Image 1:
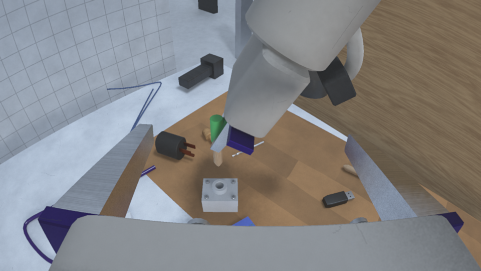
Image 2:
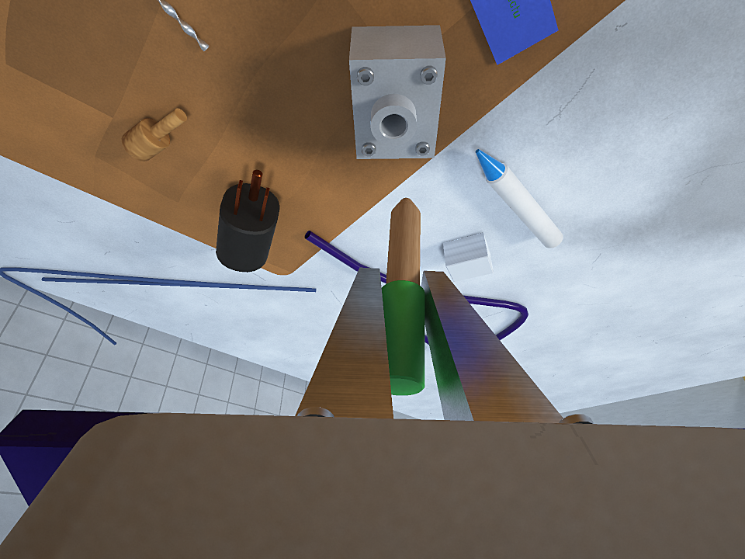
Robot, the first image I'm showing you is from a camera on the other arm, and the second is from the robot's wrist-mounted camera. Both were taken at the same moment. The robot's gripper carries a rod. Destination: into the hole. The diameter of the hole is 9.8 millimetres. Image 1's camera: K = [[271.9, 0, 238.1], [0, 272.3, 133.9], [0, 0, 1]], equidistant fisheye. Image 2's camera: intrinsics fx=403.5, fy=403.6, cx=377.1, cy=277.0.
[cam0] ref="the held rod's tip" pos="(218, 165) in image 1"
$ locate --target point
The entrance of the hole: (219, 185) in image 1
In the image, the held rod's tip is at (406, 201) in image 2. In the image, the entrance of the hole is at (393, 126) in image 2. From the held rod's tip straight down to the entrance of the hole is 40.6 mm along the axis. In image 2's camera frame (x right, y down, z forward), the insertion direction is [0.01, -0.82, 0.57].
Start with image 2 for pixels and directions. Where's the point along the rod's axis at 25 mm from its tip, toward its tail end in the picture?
(403, 263)
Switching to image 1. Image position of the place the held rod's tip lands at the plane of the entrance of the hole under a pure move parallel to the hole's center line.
(219, 187)
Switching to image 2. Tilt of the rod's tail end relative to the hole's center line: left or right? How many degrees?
Left, 4°
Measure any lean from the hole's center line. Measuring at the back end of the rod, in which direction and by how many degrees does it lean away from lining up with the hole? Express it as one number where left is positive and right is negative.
+4°
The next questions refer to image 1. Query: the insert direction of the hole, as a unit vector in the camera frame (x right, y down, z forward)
[-0.01, 0.73, 0.68]
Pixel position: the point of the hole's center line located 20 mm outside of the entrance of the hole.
(218, 174)
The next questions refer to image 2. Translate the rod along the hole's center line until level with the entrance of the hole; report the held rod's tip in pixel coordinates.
(402, 125)
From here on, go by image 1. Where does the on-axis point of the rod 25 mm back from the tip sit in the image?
(217, 147)
